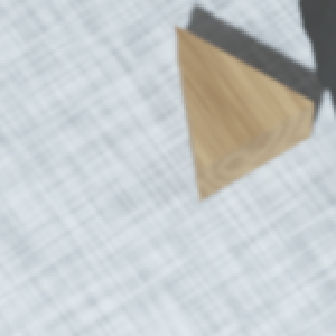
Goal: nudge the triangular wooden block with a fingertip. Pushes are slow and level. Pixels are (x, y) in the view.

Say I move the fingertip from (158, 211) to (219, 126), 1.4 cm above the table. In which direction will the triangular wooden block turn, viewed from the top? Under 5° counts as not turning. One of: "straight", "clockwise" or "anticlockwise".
anticlockwise
